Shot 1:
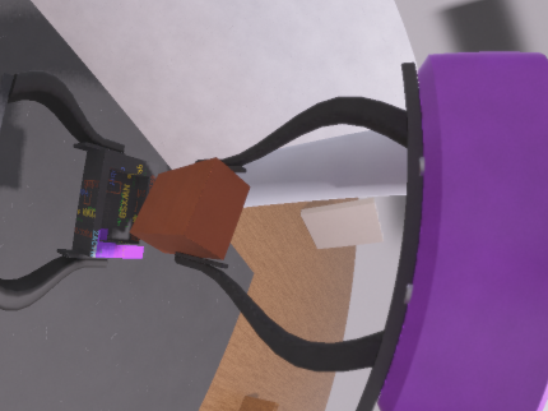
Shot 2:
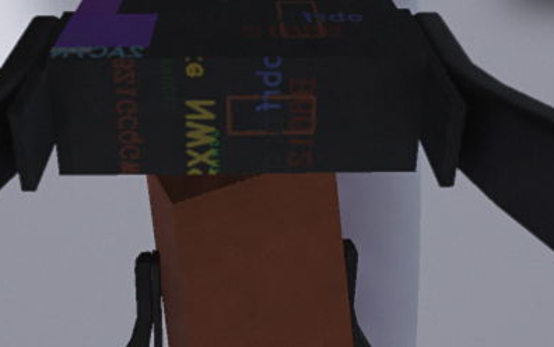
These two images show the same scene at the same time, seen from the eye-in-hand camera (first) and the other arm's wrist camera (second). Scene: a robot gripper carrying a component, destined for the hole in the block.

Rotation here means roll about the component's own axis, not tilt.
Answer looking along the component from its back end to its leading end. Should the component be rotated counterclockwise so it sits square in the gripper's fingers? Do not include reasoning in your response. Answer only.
Yes
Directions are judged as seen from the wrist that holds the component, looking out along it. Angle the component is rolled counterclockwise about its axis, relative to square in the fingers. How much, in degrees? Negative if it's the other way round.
-18
